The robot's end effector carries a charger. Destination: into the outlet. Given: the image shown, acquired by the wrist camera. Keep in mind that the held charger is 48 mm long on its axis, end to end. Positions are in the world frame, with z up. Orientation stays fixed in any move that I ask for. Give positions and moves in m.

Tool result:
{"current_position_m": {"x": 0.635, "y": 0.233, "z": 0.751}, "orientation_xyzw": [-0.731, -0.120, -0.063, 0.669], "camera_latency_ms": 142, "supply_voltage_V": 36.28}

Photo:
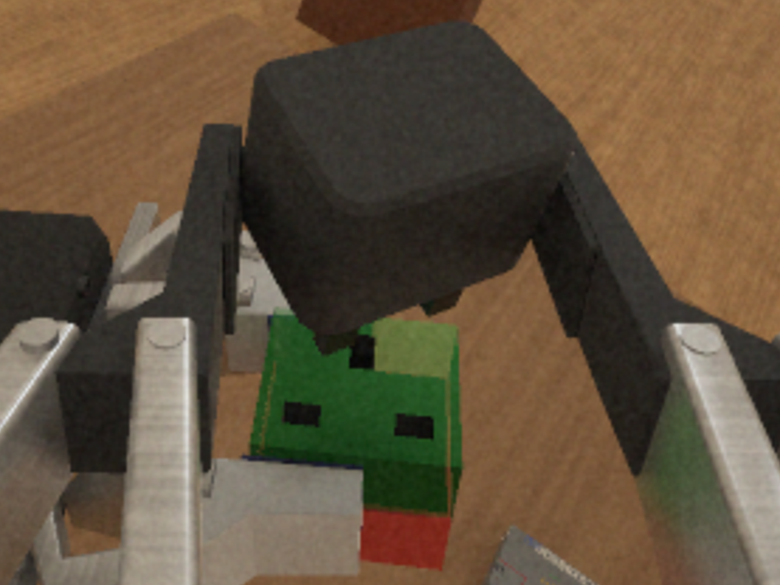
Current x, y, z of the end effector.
{"x": 0.635, "y": 0.233, "z": 0.751}
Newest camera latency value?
142 ms
